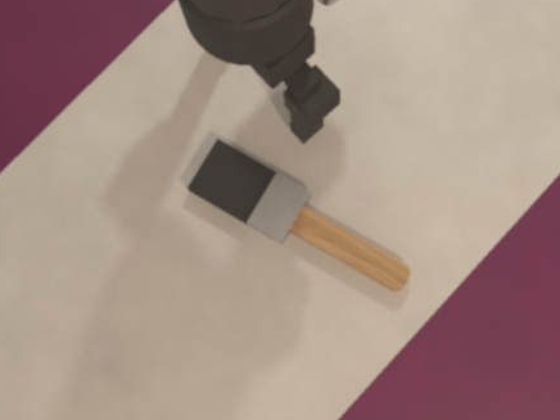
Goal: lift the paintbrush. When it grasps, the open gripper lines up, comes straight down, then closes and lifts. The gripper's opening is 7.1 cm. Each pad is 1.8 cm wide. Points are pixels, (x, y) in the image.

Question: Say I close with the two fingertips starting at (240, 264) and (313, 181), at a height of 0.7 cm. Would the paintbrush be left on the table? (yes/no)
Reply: no
